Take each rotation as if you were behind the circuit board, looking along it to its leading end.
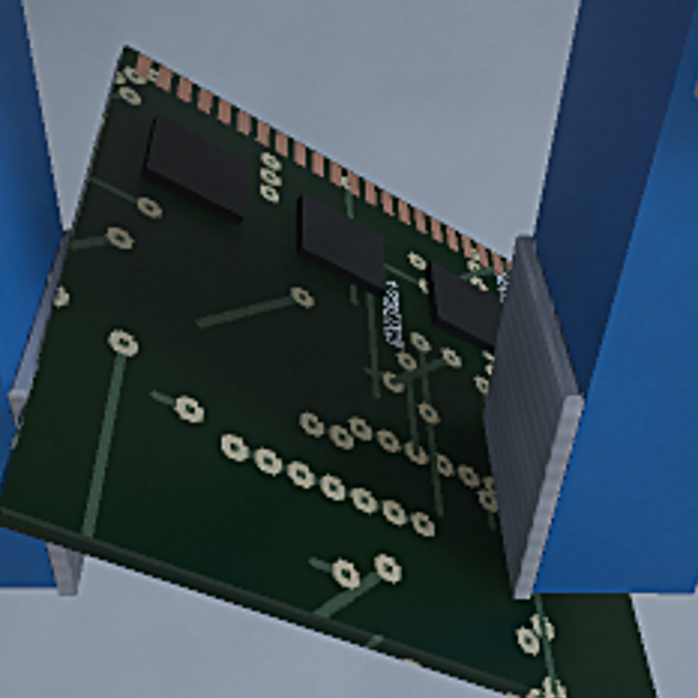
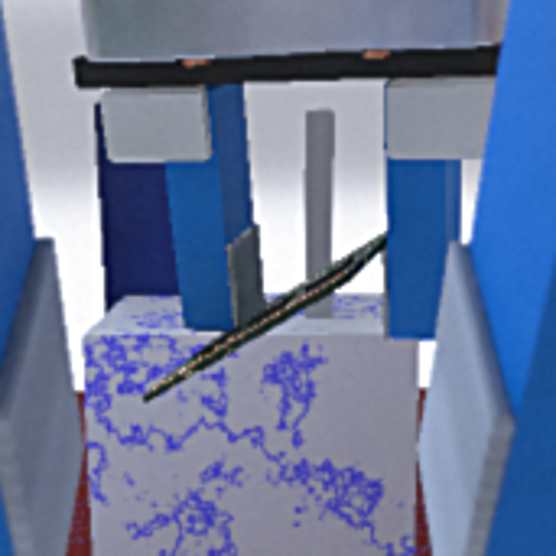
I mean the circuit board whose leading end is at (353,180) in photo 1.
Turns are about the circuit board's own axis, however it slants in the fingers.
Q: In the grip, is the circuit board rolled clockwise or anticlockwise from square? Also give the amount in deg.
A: 31° clockwise
